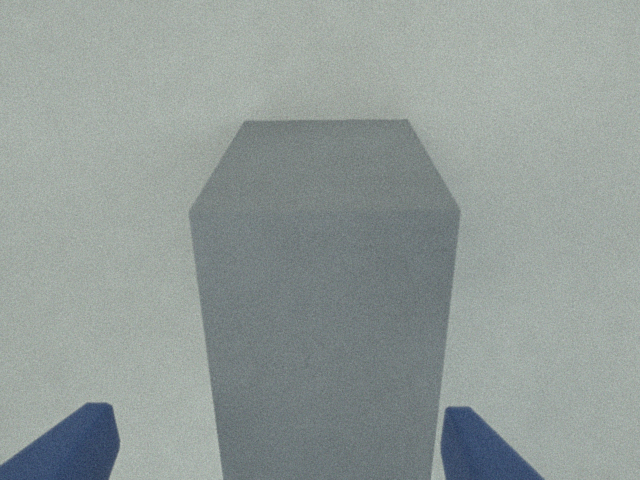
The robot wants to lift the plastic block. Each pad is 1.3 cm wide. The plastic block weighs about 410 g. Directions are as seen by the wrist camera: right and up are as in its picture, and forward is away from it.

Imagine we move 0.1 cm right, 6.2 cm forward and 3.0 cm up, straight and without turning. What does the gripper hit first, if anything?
The plastic block

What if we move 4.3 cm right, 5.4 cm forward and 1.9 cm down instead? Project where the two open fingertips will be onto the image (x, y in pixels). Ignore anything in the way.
(319, 426) and (540, 428)

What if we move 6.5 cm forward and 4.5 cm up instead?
(190, 223) and (397, 224)
